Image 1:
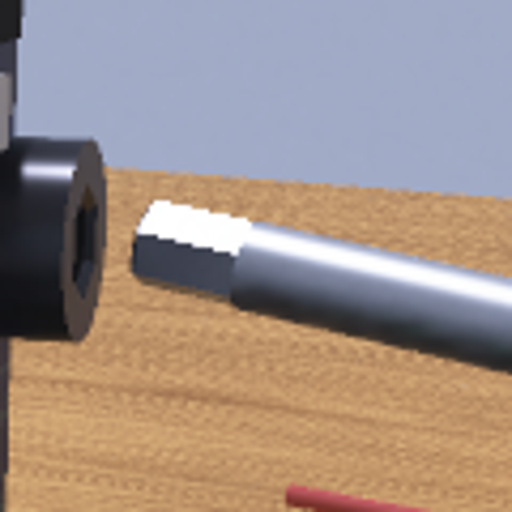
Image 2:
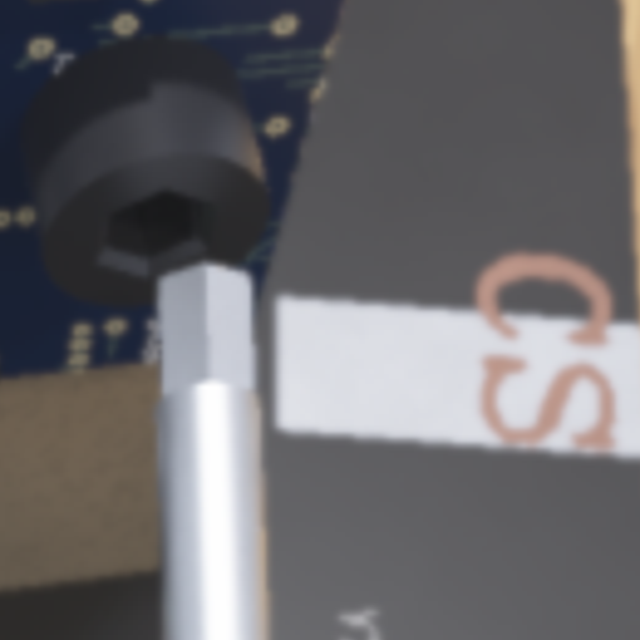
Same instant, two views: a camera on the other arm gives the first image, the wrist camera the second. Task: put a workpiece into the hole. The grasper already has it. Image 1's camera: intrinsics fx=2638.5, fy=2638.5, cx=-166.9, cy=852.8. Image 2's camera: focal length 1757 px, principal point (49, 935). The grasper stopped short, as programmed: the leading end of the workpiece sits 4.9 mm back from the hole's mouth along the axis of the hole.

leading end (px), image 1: (143, 241)
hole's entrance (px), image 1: (85, 242)
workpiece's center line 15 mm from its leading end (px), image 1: (298, 277)
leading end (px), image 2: (203, 284)
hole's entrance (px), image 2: (156, 234)
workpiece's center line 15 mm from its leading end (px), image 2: (209, 467)
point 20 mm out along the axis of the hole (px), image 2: (206, 457)
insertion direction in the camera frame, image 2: [-0.17, -0.95, 0.26]
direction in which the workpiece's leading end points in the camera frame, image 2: [-0.02, -0.99, 0.13]
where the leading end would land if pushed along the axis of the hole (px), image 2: (191, 232)
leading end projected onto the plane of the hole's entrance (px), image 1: (92, 239)

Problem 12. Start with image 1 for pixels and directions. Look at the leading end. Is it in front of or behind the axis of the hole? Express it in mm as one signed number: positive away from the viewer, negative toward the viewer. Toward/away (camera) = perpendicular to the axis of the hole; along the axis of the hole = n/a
2.8

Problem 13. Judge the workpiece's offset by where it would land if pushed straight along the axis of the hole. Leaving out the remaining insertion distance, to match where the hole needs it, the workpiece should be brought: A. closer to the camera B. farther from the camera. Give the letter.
A

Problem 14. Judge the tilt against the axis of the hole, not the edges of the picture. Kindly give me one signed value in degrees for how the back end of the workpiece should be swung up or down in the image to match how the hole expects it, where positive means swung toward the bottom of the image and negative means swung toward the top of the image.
-10°

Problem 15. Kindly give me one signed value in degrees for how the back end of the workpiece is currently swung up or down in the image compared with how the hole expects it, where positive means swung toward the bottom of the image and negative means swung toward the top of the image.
+10°

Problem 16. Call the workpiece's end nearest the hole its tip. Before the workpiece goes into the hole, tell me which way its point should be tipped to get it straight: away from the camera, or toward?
Toward

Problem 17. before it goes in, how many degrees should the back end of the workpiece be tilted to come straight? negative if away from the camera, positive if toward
-7°
